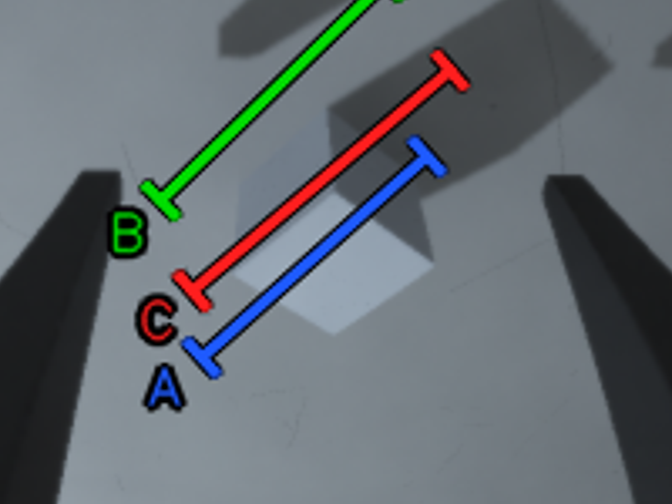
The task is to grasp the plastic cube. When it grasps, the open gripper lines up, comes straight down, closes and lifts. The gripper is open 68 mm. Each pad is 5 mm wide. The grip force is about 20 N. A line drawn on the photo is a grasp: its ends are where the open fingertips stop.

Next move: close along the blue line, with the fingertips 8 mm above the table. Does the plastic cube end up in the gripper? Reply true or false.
true
